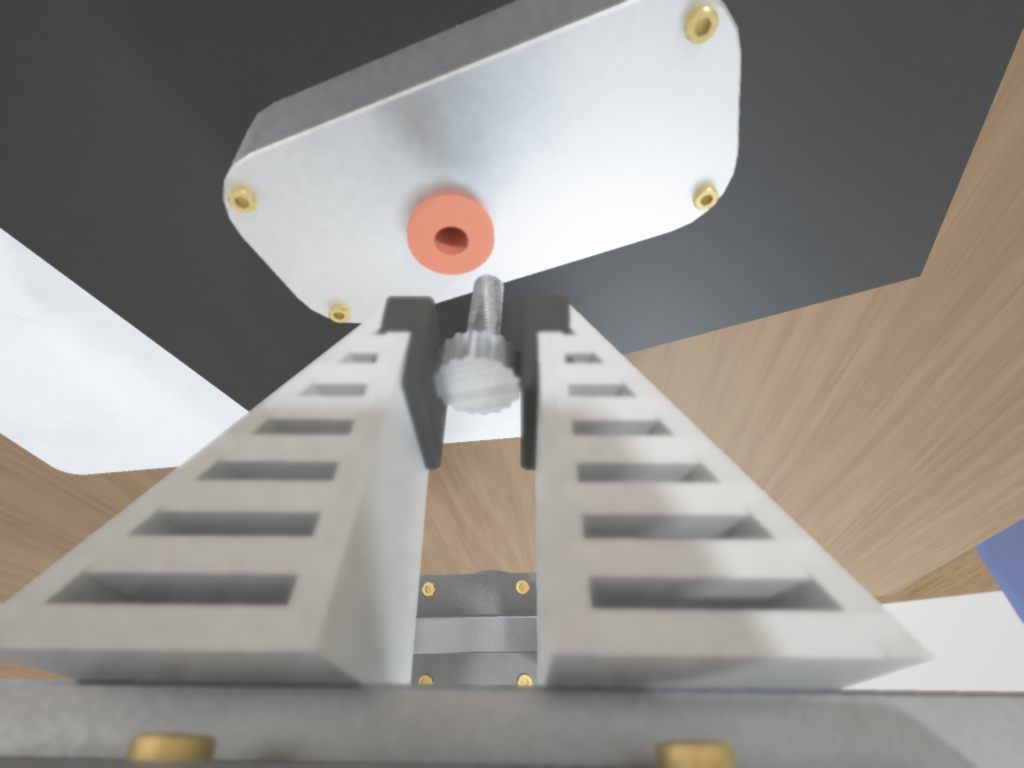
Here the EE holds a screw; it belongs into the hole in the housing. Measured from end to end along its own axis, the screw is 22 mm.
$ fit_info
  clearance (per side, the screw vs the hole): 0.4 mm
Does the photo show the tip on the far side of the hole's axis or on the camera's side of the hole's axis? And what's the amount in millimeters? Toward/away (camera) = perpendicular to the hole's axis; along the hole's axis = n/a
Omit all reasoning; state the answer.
far side, 1.7 mm

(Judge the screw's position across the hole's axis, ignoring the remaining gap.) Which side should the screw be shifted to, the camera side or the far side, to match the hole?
The camera side, 1.7 mm.

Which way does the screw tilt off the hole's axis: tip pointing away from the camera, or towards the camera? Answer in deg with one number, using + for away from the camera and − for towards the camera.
3.7

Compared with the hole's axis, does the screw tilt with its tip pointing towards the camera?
no

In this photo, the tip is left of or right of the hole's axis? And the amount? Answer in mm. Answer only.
right, 5.9 mm

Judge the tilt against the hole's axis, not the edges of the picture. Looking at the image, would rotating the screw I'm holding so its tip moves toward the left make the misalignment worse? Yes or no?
No

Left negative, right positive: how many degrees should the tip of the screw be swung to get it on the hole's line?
-7.2°
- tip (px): (488, 285)
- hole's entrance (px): (451, 241)
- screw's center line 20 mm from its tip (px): (478, 376)
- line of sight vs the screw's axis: 38.0 degrees
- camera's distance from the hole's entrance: 9.2 cm
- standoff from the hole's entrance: 9.8 mm
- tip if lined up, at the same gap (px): (451, 279)
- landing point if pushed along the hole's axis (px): (485, 248)
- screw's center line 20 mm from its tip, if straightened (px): (496, 382)
